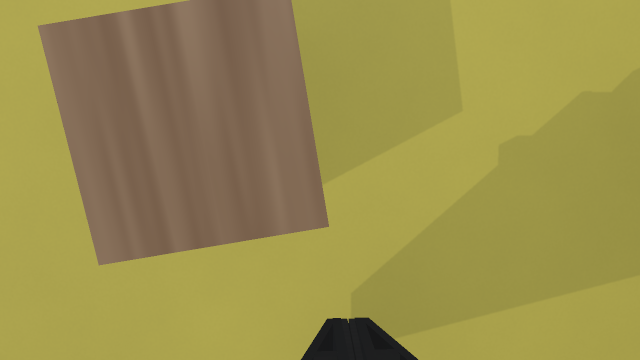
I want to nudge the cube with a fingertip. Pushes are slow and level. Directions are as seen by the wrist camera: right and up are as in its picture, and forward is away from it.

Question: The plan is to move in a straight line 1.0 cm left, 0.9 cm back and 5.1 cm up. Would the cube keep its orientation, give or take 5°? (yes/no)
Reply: no
